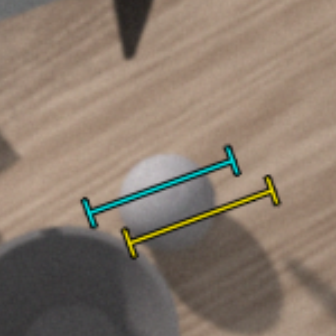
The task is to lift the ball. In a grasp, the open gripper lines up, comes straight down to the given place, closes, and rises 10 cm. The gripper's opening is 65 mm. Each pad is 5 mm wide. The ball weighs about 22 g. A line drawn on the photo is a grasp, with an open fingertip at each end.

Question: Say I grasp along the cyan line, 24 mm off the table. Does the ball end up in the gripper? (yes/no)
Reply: yes
